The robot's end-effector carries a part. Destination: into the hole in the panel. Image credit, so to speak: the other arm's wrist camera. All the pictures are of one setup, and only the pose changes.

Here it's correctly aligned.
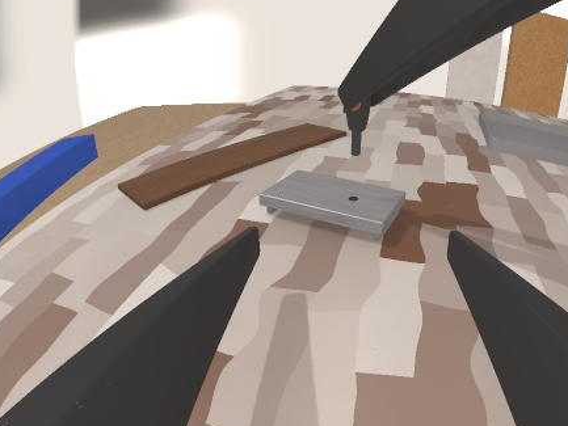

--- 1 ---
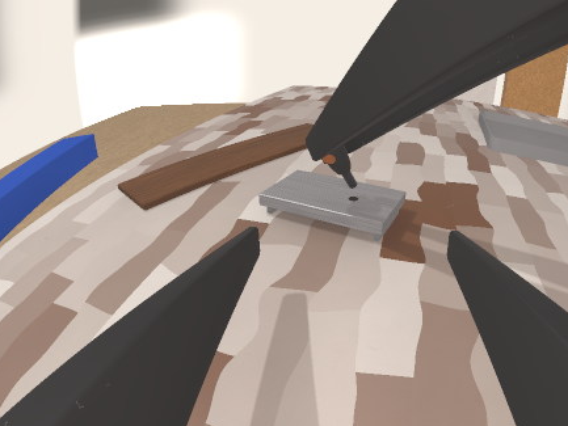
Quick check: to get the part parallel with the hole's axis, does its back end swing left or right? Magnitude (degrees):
right, 23°
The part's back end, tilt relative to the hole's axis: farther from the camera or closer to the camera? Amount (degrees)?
closer, 25°
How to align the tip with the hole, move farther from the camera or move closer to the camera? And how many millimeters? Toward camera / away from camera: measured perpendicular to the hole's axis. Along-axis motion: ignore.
closer, 1.7 mm
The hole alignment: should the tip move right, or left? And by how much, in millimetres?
right, 0.4 mm
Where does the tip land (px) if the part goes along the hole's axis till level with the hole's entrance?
(352,197)

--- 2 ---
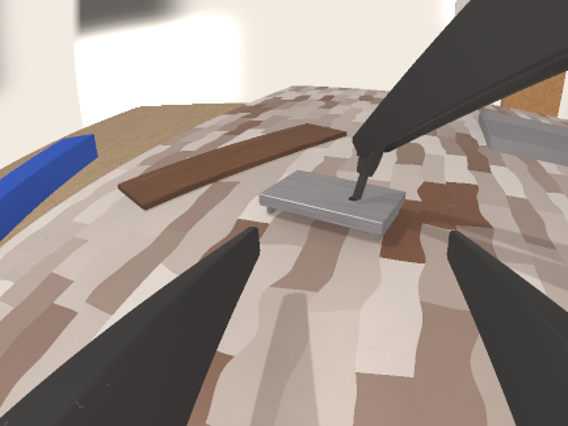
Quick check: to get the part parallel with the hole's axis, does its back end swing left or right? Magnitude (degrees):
left, 15°
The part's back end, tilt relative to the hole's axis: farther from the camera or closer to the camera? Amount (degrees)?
farther, 15°
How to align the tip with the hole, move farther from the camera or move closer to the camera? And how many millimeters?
farther, 3.6 mm
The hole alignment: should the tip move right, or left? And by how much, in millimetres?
left, 1.6 mm
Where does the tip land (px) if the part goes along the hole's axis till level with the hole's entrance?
(356,201)

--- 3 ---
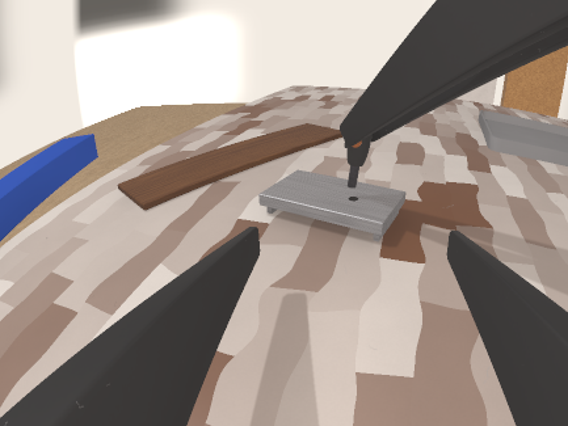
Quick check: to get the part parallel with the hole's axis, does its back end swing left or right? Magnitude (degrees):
left, 6°
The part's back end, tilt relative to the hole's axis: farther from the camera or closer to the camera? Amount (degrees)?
closer, 2°
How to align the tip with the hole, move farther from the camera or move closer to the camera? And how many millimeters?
closer, 1.4 mm
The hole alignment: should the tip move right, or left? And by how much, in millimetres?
right, 1.1 mm
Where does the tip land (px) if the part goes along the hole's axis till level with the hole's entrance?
(351,197)

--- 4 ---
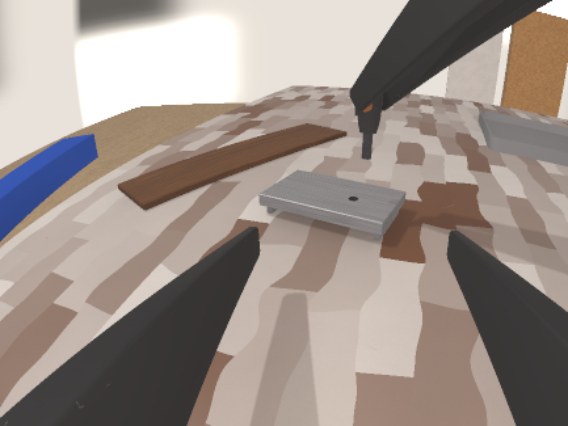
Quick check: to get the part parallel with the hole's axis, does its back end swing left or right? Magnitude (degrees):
0°
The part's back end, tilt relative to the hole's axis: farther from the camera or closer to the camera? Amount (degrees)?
farther, 8°
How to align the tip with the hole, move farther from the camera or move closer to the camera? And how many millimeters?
farther, 3.0 mm
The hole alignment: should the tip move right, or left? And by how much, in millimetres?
left, 5.2 mm
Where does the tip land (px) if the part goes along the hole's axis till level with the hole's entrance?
(363,201)

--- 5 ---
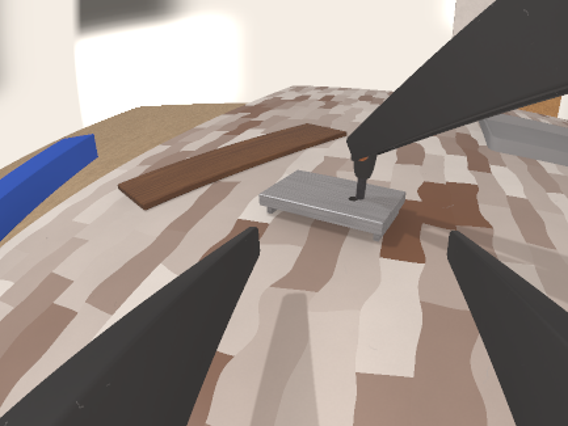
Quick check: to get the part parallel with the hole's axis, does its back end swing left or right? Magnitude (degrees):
left, 3°
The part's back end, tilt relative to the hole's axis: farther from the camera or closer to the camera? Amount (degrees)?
closer, 4°
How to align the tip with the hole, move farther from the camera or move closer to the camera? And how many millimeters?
closer, 0.1 mm
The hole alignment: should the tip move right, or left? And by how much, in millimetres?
left, 3.3 mm
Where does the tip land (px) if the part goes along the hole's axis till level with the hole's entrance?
(359,199)

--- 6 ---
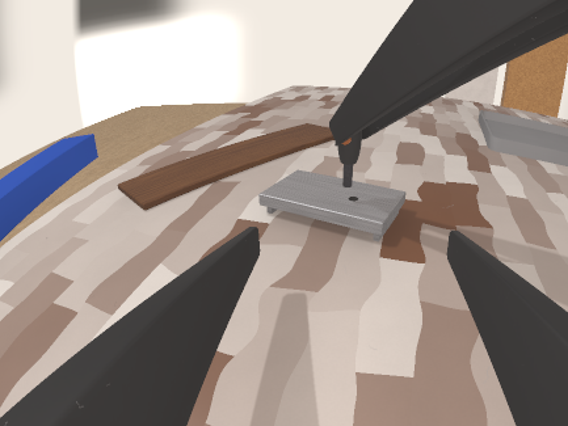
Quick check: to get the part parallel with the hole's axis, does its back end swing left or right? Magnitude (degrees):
left, 1°
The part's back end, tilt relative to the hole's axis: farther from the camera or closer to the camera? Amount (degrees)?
closer, 1°
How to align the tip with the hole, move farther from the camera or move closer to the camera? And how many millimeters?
farther, 4.2 mm
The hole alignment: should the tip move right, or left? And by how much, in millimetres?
right, 3.3 mm
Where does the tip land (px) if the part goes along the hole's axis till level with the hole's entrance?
(346,202)

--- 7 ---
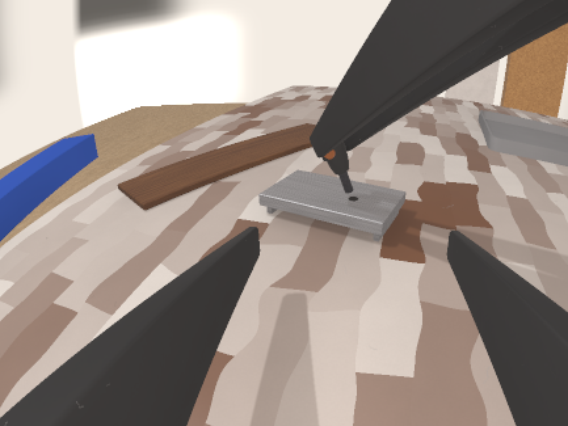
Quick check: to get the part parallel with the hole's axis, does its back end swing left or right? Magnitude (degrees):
right, 19°
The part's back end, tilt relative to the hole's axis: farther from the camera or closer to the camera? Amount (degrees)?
closer, 8°
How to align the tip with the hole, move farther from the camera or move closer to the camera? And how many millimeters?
closer, 2.4 mm
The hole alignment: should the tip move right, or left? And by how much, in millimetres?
right, 2.2 mm
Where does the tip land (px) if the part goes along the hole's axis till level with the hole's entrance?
(349,196)
